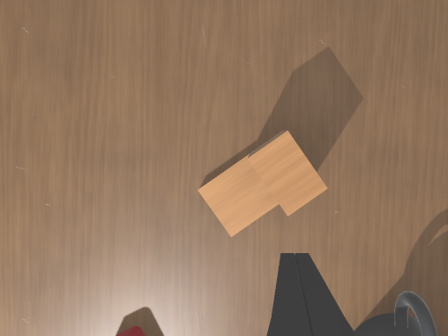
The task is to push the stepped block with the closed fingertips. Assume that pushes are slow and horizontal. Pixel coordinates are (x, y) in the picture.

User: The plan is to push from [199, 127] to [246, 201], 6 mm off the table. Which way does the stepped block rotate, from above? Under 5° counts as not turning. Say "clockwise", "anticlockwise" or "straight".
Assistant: anticlockwise
